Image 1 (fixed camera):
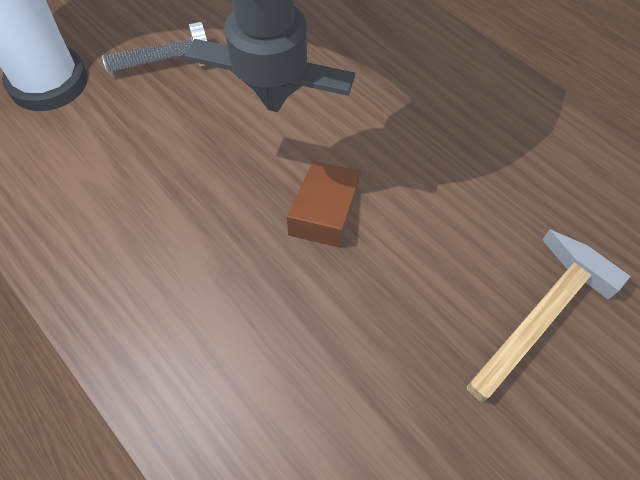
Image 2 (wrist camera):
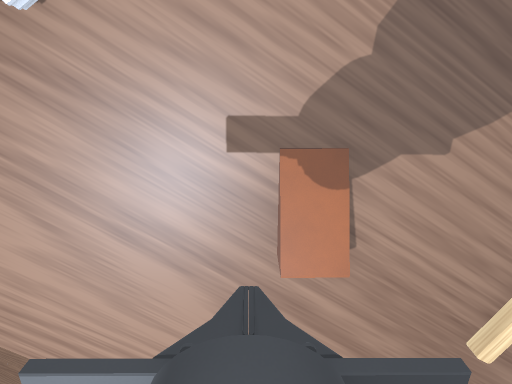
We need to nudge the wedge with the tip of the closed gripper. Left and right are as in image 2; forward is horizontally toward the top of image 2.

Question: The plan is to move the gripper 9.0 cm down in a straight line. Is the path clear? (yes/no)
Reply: yes
